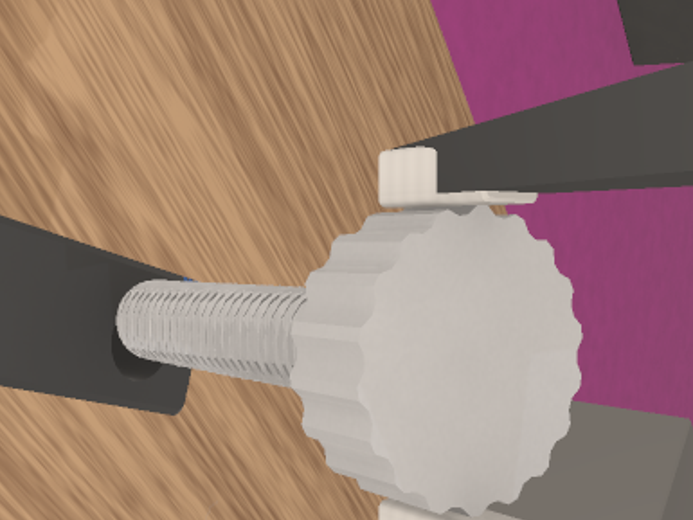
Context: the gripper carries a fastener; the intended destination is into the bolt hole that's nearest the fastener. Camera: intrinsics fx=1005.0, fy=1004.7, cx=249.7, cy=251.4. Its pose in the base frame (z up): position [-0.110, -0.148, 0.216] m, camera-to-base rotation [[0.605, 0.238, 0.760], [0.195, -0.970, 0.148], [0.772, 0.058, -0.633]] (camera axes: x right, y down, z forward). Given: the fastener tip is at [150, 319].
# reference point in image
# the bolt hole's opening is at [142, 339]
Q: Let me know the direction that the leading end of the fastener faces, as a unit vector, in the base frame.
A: [0.32, 0.02, -0.95]
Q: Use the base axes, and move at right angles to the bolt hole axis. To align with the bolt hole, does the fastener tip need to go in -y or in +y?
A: -y
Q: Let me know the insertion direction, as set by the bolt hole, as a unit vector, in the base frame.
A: [0.00, 0.00, -1.00]
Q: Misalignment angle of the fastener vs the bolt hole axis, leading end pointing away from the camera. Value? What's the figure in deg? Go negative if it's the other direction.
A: 18
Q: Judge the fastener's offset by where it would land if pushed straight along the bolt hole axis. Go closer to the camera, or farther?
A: Farther.
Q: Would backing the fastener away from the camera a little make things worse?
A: No
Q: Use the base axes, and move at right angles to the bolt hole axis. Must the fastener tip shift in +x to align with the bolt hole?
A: Yes
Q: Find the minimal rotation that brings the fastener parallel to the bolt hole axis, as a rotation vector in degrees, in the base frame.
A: [-1, 18, 0]
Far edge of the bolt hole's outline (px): [170, 343]
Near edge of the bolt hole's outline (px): [112, 334]
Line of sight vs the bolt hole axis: 45°
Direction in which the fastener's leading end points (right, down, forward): [-0.54, 0.00, 0.84]
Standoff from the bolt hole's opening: 3 mm
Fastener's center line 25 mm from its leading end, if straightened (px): [247, 333]
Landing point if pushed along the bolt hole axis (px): [141, 318]
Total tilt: 18°
